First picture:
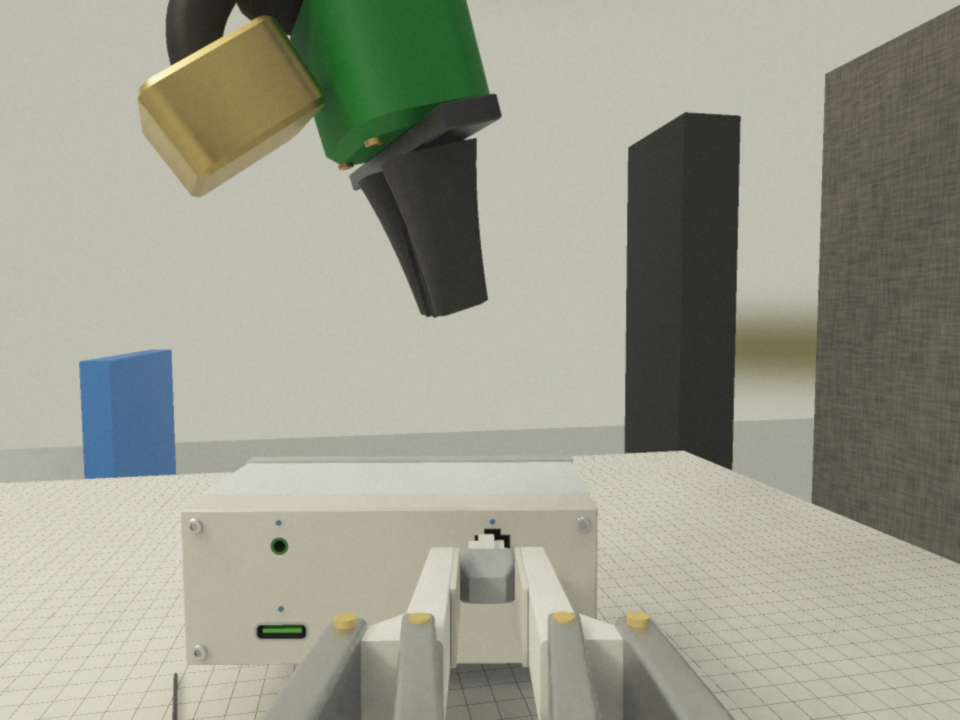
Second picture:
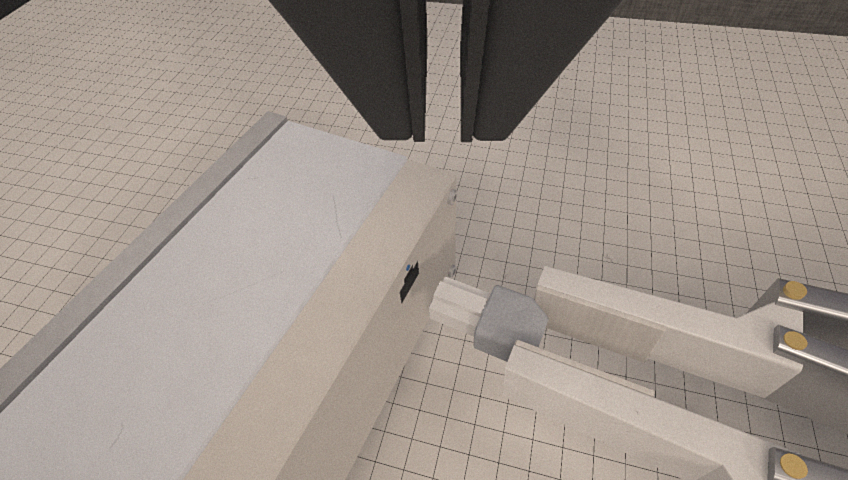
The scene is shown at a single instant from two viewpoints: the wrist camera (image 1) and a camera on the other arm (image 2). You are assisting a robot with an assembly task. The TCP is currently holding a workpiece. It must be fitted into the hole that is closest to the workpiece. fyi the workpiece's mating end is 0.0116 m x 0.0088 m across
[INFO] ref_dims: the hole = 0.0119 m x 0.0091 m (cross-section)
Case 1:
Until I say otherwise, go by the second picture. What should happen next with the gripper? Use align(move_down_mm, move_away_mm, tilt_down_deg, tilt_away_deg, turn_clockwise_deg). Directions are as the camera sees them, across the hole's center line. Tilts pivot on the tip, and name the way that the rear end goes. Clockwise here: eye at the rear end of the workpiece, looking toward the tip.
align(-1.2, 3.0, 0, 0, 0)
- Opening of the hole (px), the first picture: (492, 545)
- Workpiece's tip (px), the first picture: (486, 550)
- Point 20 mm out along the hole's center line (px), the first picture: (493, 567)
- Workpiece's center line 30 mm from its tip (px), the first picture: (487, 587)
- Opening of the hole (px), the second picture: (409, 282)
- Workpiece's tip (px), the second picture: (436, 297)
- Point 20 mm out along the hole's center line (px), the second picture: (469, 305)
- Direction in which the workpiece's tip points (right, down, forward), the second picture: [-0.90, -0.32, 0.30]
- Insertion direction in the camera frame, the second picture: [-0.90, -0.32, 0.29]
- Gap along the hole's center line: 11 mm
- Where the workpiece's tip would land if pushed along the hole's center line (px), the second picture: (405, 284)
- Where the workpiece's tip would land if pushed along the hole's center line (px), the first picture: (485, 539)

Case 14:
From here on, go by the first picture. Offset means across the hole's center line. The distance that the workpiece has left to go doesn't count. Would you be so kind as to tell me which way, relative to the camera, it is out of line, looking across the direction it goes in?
Toward the camera

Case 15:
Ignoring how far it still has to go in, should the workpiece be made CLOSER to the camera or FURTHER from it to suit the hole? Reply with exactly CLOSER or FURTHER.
FURTHER
